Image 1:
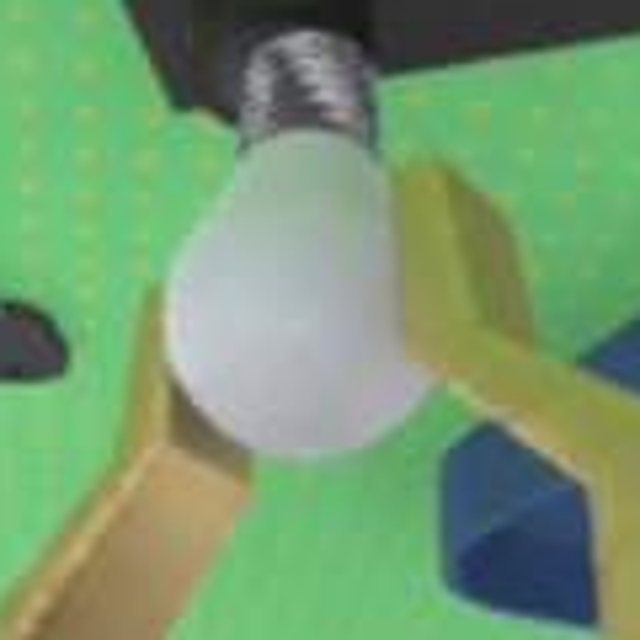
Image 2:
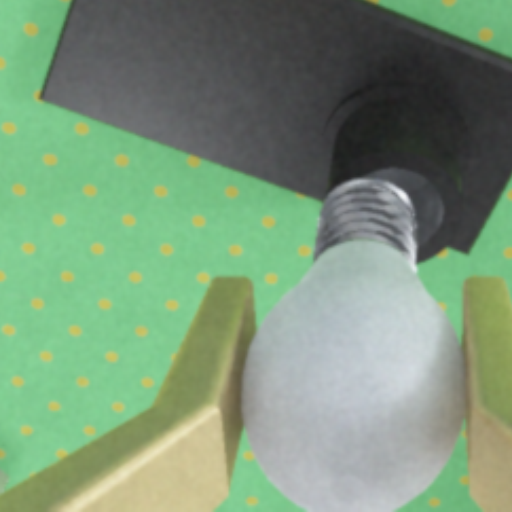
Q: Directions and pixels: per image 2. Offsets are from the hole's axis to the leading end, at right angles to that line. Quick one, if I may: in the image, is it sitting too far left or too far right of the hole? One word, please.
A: left

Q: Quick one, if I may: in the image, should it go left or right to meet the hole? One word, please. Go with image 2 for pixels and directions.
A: right

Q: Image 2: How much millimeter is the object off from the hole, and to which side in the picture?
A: 3.7 mm to the left
